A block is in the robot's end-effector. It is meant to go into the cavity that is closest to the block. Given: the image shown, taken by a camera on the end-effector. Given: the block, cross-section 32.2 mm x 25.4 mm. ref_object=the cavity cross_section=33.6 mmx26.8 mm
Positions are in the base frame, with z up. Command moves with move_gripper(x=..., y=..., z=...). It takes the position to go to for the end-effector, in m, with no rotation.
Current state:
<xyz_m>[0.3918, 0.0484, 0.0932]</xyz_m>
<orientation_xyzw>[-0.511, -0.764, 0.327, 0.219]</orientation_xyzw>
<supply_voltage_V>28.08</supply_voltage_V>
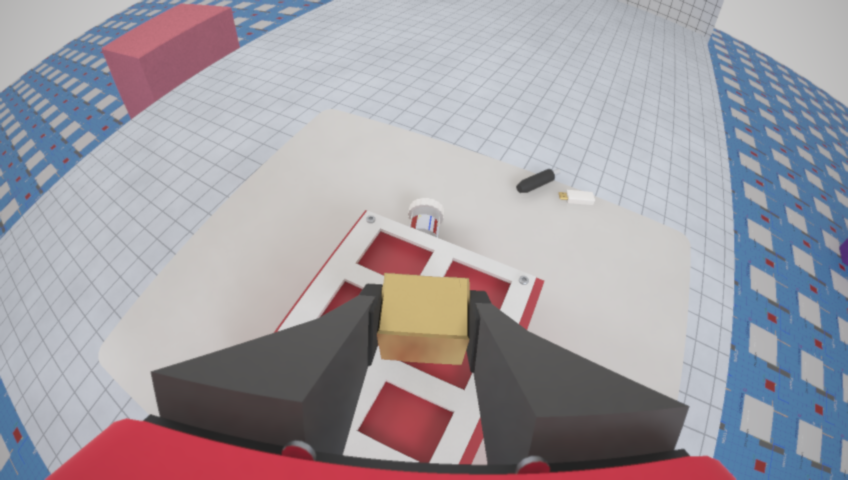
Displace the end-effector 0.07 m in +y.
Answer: move_gripper(x=0.3918, y=0.1184, z=0.0932)
